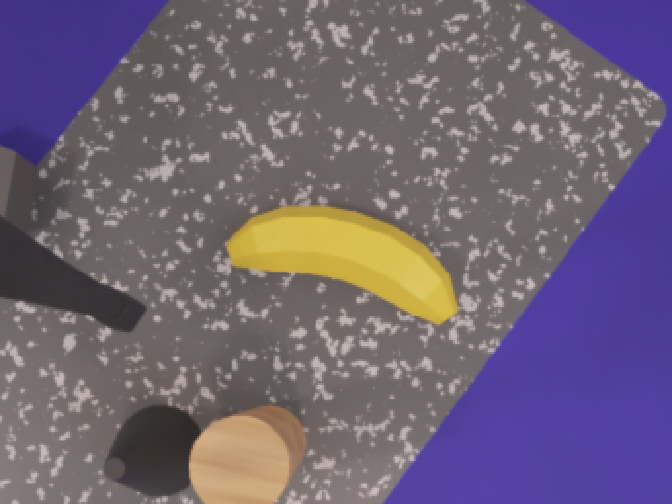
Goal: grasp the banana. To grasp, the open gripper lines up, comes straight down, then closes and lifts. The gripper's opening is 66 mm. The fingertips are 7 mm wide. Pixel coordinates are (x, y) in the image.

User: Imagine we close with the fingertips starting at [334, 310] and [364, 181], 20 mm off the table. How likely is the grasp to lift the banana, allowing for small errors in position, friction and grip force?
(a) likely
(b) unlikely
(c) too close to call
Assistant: c
